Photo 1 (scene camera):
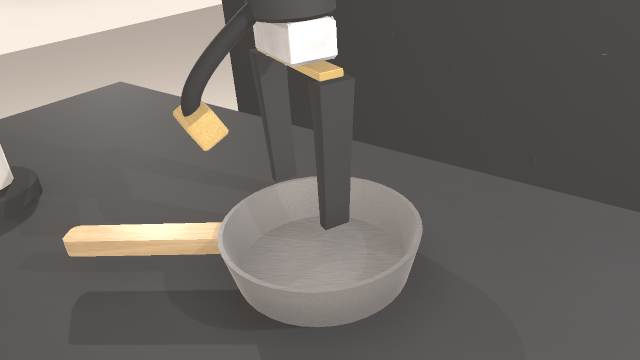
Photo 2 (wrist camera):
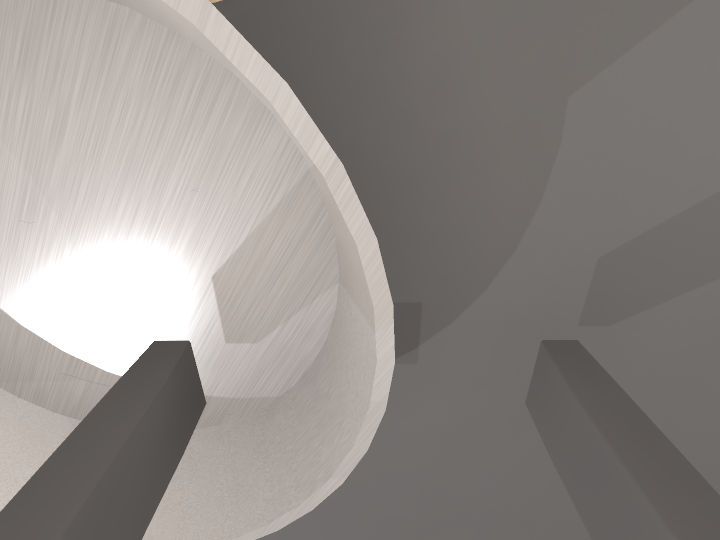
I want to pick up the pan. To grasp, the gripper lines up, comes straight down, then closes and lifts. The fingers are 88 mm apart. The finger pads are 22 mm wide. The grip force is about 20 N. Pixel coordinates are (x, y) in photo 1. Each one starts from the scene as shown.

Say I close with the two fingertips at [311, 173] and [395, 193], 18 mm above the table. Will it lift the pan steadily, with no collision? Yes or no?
No

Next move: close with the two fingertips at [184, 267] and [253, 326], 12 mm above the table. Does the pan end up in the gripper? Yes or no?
No
